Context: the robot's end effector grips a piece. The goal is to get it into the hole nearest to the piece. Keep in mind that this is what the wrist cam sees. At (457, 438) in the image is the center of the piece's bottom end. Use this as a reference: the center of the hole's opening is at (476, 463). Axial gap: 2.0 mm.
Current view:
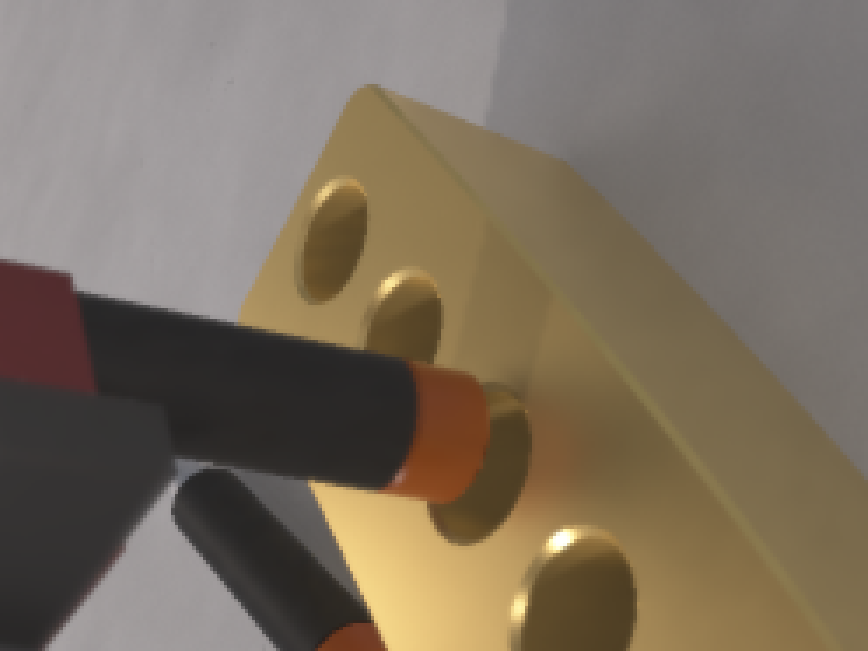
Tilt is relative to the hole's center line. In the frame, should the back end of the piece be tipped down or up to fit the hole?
up

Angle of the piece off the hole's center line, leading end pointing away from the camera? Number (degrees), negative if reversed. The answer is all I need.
-5

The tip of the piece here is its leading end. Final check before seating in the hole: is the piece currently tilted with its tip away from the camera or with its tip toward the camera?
It is tilted with its tip 5° toward the camera.

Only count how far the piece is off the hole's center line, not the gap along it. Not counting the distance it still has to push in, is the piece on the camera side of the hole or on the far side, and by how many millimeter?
On the far side, 2.3 mm.
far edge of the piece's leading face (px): (429, 430)
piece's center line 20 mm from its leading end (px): (311, 410)
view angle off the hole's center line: 51 deg
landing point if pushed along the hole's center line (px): (470, 441)
